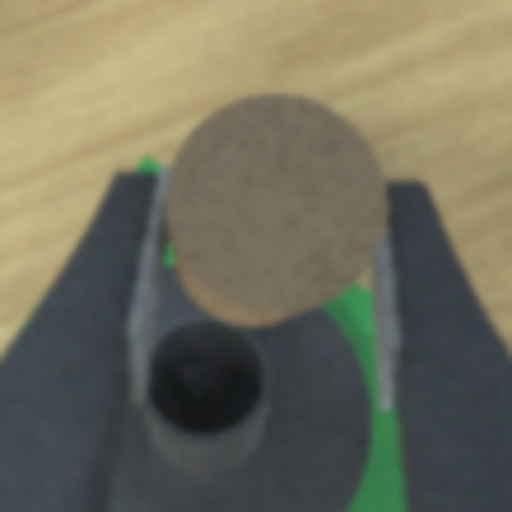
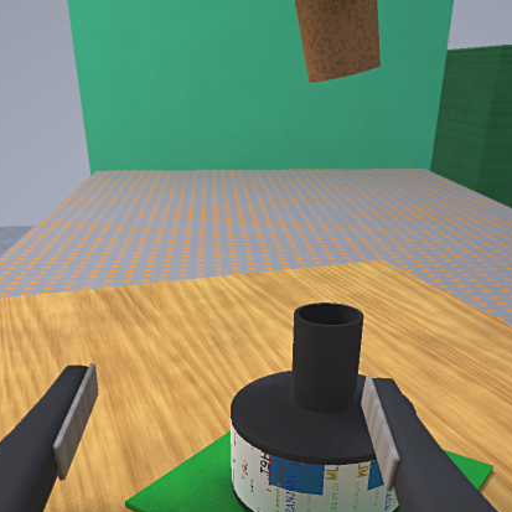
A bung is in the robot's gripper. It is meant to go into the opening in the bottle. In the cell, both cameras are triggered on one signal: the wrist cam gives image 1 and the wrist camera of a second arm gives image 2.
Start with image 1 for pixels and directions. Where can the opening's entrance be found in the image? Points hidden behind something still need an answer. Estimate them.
(204,377)

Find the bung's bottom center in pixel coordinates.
(252,246)

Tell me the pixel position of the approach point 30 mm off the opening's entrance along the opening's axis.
(202,334)

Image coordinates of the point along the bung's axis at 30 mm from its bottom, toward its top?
(273,207)

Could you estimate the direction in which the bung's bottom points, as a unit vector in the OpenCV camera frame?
[-0.14, 0.07, 0.99]

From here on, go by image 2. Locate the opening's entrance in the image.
(328,314)

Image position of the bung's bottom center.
(344,73)

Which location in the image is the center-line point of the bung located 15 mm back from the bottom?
(337,12)

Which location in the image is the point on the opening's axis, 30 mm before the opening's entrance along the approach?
(334,229)

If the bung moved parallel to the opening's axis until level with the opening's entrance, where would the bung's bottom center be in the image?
(327,320)

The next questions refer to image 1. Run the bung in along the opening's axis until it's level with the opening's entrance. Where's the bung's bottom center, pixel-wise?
(240,381)

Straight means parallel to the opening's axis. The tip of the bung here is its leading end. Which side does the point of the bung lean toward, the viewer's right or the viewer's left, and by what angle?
The viewer's left, 3°

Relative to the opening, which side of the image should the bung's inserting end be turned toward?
Right

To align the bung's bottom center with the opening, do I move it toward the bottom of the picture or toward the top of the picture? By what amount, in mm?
up, 0.5 mm

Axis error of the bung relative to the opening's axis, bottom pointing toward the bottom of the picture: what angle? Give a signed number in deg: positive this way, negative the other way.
-12

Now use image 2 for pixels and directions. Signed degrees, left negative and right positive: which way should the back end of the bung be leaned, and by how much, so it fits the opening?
+12°

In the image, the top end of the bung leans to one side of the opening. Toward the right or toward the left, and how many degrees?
Toward the left, 12°
